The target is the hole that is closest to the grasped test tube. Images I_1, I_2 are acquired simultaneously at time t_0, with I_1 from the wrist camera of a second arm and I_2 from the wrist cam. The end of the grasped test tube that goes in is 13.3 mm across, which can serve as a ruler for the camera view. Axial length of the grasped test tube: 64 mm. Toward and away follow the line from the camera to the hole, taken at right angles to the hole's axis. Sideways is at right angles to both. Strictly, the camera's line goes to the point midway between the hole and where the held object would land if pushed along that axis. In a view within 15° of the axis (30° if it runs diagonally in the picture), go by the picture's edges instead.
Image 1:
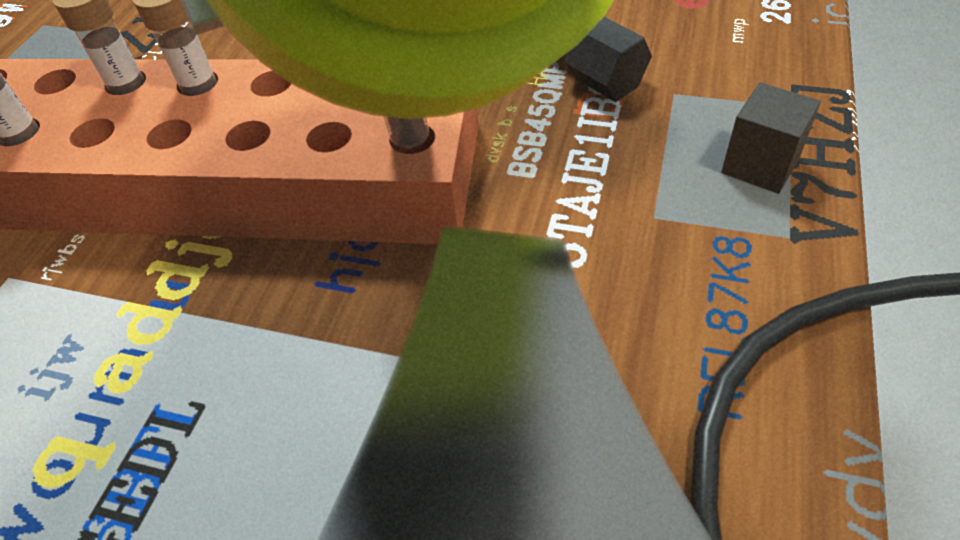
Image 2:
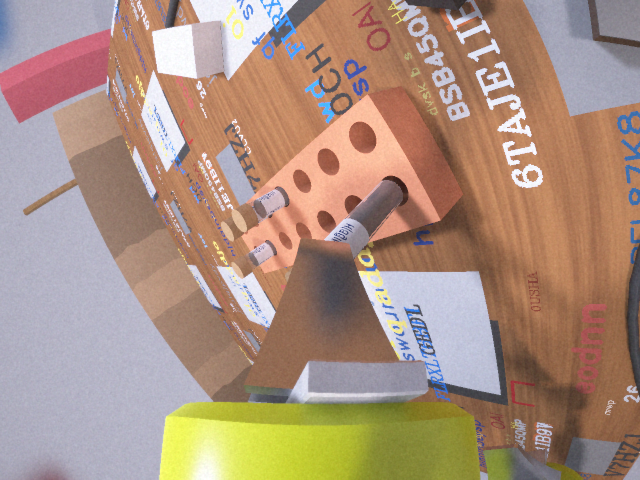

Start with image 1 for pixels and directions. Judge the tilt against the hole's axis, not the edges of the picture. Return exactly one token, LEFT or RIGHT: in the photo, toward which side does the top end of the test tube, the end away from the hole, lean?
LEFT
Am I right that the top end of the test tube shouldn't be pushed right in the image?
No
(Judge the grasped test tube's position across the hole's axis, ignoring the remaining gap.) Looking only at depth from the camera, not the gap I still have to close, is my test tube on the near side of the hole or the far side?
It's on the far side.
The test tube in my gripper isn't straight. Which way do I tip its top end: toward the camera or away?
Away from the camera.
